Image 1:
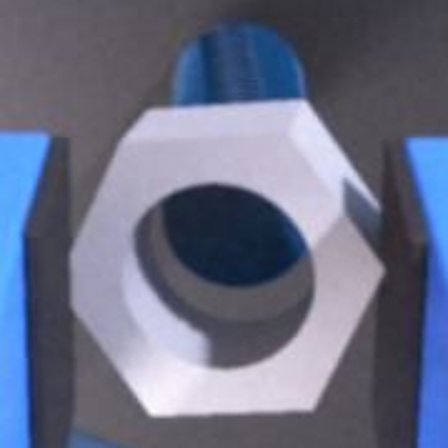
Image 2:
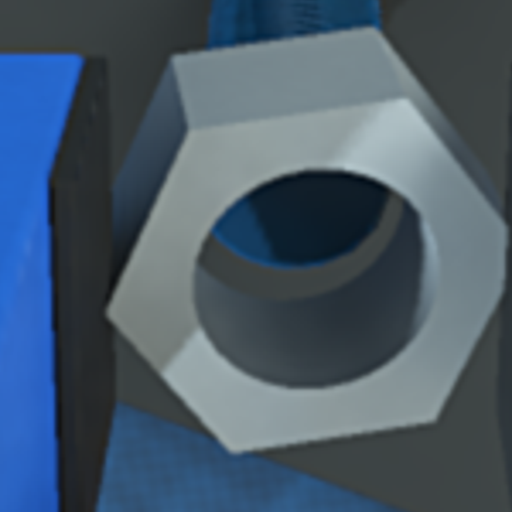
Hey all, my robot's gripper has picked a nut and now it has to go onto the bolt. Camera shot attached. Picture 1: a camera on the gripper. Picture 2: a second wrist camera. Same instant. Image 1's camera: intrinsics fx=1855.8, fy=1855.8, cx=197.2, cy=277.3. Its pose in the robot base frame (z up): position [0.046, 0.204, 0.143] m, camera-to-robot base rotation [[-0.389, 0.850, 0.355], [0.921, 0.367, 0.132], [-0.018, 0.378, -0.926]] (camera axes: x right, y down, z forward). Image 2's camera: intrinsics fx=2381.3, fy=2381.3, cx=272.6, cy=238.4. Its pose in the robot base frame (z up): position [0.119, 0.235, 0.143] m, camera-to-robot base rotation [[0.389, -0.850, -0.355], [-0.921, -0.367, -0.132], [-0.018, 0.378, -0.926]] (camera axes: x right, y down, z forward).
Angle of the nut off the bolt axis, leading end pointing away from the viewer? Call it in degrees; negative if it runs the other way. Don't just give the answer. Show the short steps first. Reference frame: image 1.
Leading end at (239, 235)
10 mm back along its center line: (213, 286)
If it were straight, that would be at (240, 300)
The difference has a component of 13.7 px toward the viewer
At about 16.9 px/mm, that's 13.7 / 16.9 = 0.8 mm
Its rear end leans asin(0.8 / 10) = 5° that way, so its leading end points away from the viewer
So: 5
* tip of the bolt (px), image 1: (239, 217)
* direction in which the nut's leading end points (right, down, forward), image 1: [0.16, -0.30, 0.94]
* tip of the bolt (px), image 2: (291, 178)
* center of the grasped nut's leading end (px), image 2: (290, 197)
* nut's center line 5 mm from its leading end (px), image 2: (305, 245)
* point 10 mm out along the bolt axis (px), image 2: (288, 259)
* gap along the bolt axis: 2.8 mm
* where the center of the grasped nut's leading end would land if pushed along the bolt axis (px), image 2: (291, 176)
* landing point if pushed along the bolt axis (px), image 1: (239, 219)

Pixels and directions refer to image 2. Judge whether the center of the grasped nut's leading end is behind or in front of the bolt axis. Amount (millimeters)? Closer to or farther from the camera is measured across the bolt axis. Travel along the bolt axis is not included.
in front, 0.1 mm
